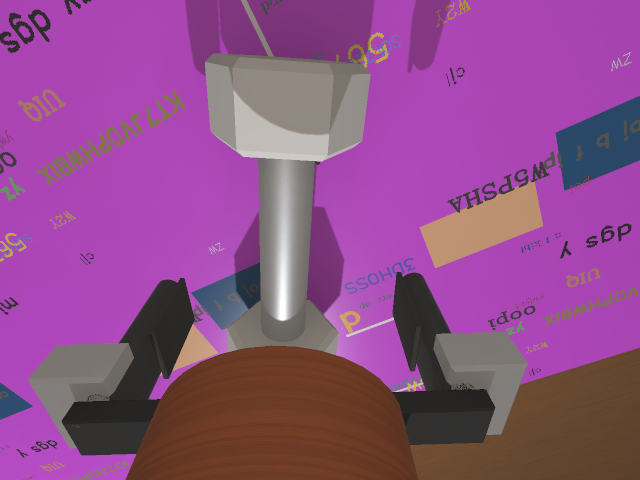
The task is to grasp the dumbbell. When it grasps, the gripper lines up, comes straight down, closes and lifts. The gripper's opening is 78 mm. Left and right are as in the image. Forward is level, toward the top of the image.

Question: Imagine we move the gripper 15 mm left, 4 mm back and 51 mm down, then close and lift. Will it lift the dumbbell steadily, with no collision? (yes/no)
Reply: yes

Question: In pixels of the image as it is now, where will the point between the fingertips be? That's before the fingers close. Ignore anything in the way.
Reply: [267, 241]
